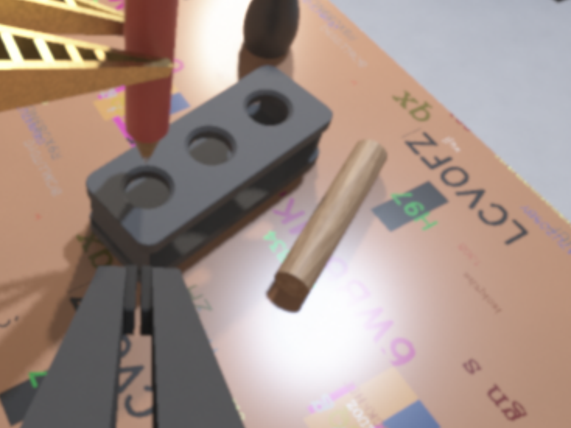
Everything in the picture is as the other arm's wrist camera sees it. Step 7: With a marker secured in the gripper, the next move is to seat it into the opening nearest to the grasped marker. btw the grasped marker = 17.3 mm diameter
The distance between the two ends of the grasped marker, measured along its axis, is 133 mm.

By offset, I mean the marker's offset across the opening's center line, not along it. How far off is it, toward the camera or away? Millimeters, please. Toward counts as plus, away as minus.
-10.4 mm
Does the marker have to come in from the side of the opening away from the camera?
Yes
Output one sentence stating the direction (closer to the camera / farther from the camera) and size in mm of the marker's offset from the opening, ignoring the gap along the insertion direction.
The marker is 10.4 mm farther from the camera.
